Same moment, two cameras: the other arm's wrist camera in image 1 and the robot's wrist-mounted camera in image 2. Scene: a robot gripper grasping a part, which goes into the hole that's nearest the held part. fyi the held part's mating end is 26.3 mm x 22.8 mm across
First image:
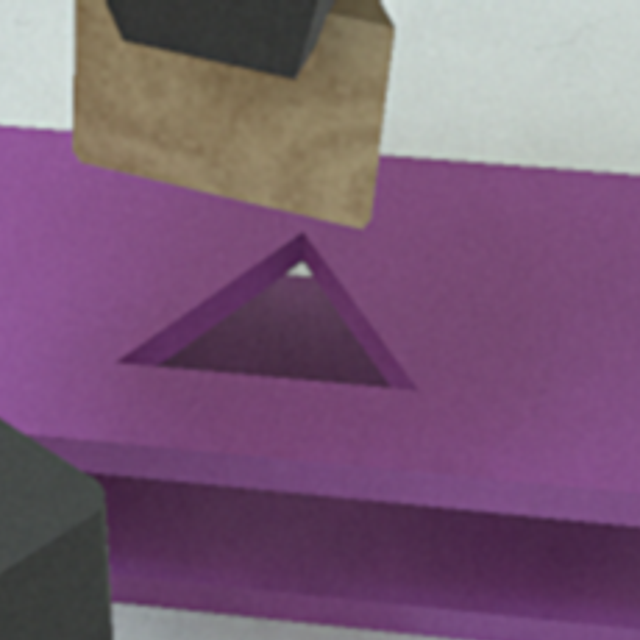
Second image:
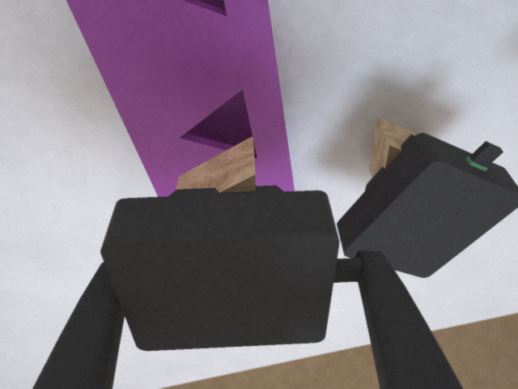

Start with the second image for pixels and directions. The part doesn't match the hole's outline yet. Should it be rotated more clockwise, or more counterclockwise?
It should be rotated more counterclockwise.
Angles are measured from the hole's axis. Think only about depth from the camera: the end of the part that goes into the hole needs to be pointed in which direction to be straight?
Toward the camera
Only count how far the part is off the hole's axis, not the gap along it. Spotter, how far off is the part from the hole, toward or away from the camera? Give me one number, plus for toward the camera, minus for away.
-2.8 mm
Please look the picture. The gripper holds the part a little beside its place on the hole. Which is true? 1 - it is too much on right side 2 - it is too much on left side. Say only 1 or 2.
1
